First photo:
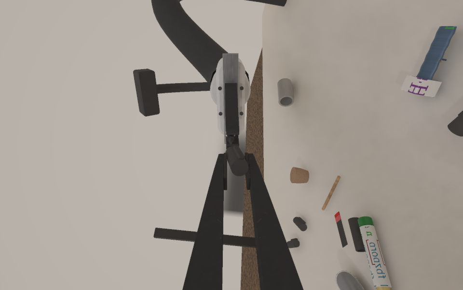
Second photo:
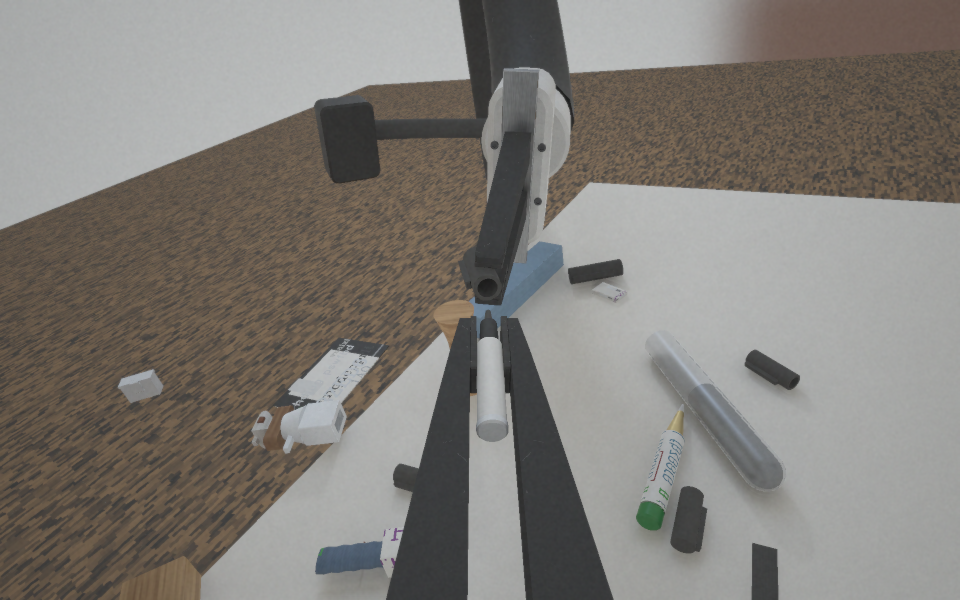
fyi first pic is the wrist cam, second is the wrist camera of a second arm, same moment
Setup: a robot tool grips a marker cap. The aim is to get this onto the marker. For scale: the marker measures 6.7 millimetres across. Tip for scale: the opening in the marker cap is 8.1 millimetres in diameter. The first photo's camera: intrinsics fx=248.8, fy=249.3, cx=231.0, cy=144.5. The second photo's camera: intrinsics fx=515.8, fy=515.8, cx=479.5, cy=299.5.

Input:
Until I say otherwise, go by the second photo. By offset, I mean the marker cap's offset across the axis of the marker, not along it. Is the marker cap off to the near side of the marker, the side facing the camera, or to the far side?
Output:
far

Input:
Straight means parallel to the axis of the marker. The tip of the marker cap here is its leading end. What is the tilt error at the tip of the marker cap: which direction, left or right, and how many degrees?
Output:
Right, 9°

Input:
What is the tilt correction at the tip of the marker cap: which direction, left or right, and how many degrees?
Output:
Left, 9°

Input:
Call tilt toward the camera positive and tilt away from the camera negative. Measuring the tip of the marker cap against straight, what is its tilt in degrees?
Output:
+7°

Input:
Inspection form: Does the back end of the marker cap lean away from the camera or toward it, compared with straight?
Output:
The back end leans 7° away from the camera.

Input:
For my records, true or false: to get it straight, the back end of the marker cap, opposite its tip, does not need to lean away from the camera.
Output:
True
